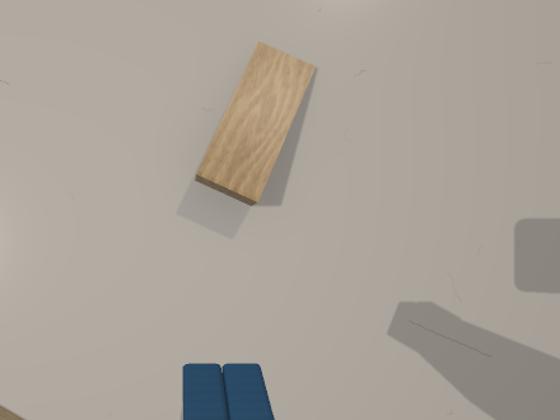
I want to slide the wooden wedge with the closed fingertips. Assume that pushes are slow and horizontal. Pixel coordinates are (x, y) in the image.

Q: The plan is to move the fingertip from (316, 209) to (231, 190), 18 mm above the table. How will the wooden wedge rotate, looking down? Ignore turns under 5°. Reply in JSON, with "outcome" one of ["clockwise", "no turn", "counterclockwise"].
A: {"outcome": "clockwise"}

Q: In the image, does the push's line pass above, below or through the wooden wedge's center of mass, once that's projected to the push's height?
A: Below it
